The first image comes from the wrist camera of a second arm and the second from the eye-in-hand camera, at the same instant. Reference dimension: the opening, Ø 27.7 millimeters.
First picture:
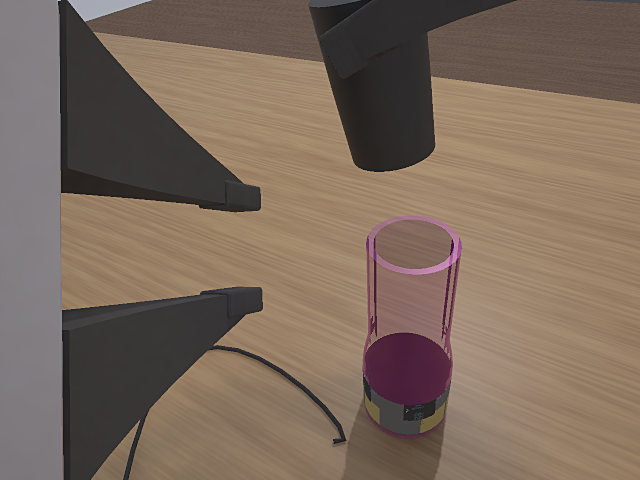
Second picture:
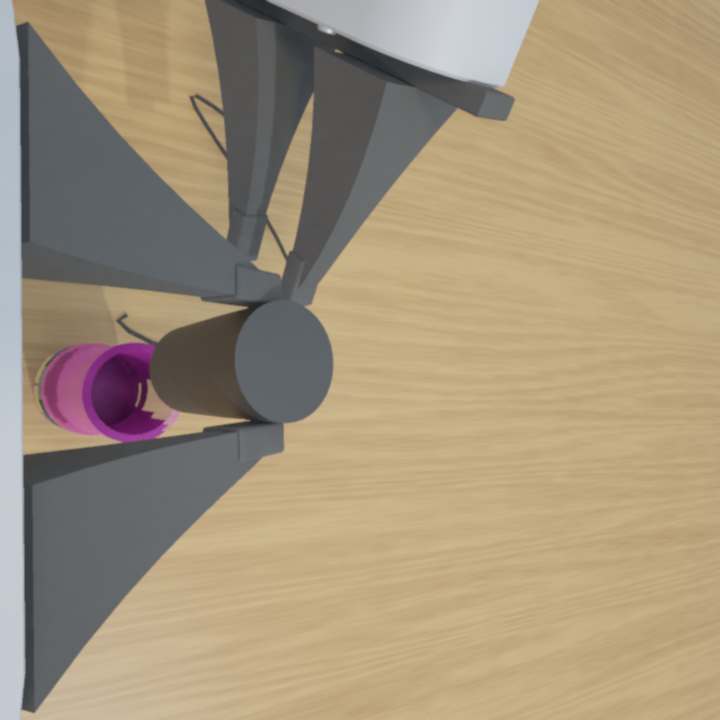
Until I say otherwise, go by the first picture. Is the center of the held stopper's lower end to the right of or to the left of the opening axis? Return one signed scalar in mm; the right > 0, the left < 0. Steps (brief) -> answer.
Tip at [393, 151], opening at [413, 242]
Gap along the axis ≈ 38.4 mm
Pushed straight in, it lands at [391, 250]
Its miss has a component of 21.4 px to the left
Scale that way ≈ 2.91 px/mm
Offset = 21.4 / 2.91 = 7.4 mm
Answer: -7.4
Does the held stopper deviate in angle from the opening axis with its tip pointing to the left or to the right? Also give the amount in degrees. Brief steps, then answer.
Tip at [393, 151]
20 mm back along its center line: [381, 85]
If it were straight, that would be at [394, 85]
The difference has a component of 13.1 px to the left
At about 3.69 px/mm, that's 13.1 / 3.69 = 3.6 mm
Its tail end leans asin(3.6 / 20) = 10° that way, so its tip points to the right
Answer: 10 deg right
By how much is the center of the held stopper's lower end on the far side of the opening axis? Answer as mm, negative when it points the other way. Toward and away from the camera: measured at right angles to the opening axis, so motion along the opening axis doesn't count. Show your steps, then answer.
The first picture: tip at [393, 151], opening at [413, 242]
The second picture: tip at [190, 369], opening at [135, 392]
Let g be the gap along the axis, d the offset away from the first picture's camera, and s the offset to the right in the first picture
s ≈ -7.4 mm
In the first picture it looks 26.9 mm out along the axis: 0.78 g + 0.62 d + 0.02 s = 26.9
In the second picture it looks -7.7 mm across the axis (down is positive): 0.89 d + 0.46 s = -7.7
Solving: g = 38.5 mm, d = -4.8 mm
Answer: -4.8
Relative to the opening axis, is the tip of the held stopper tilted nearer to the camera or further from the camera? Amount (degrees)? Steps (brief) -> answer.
If it were straight, the held stopper would be seen about 62° from end-on
It's seen about 64° from end-on
Its tail end leans 64 - 62 = 2° further from the camera, so its tip points nearer to the camera
Answer: 2 deg nearer
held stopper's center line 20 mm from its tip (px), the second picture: [229, 366]
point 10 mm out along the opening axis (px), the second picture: [144, 393]
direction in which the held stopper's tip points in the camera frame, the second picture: [-0.69, 0.06, 0.72]
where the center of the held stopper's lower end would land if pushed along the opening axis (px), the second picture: [151, 370]
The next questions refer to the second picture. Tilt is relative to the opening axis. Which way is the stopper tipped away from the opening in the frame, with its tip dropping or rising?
dropping
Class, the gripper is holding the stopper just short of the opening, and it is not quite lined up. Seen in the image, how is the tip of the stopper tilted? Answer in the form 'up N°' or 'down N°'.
down 2°
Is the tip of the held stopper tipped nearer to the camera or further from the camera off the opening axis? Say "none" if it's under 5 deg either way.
nearer
